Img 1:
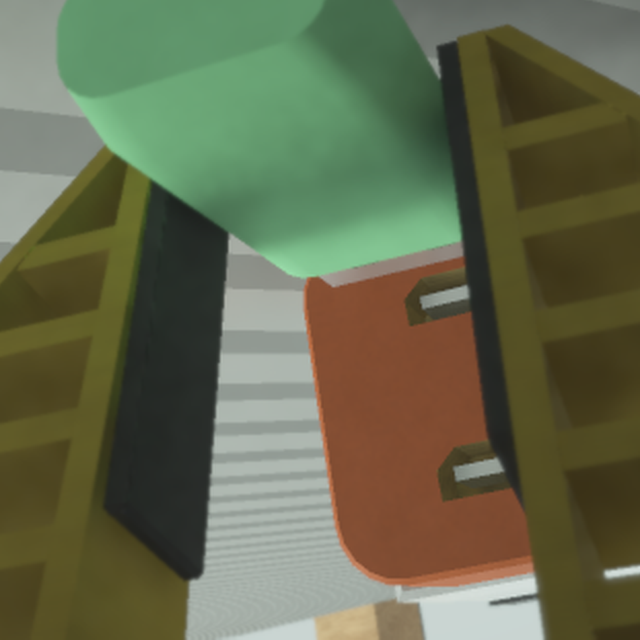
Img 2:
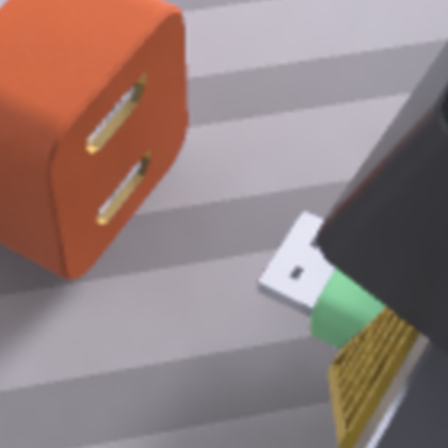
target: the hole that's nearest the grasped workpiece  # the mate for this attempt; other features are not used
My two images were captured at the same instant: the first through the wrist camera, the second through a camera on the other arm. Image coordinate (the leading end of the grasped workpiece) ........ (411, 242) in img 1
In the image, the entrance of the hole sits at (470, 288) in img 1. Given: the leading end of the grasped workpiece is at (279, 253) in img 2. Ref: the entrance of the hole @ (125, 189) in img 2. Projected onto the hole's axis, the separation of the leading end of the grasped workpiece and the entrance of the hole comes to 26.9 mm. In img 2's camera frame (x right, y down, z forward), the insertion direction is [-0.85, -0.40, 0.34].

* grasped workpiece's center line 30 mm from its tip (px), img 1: (263, 86)
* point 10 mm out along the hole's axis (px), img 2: (180, 217)
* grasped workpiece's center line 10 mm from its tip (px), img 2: (341, 283)
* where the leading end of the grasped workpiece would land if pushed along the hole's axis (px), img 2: (124, 175)
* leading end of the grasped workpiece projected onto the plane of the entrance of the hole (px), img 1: (475, 319)

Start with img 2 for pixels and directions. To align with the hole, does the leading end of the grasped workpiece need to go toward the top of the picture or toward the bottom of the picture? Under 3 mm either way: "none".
none

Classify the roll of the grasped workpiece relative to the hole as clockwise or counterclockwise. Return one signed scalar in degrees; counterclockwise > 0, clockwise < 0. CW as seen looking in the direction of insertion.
-1

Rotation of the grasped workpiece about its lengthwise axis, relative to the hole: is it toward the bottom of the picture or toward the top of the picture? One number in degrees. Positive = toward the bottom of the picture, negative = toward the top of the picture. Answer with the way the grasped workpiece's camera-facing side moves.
-1

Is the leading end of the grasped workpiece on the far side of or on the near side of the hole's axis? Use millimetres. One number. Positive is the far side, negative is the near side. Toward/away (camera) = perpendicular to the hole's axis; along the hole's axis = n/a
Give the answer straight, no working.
-3

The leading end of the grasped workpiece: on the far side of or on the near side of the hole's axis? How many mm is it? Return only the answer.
near side, 3 mm

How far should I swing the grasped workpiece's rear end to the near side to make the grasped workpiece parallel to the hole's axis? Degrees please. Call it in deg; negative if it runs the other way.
1

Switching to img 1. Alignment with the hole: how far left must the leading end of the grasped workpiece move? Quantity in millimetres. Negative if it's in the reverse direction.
0
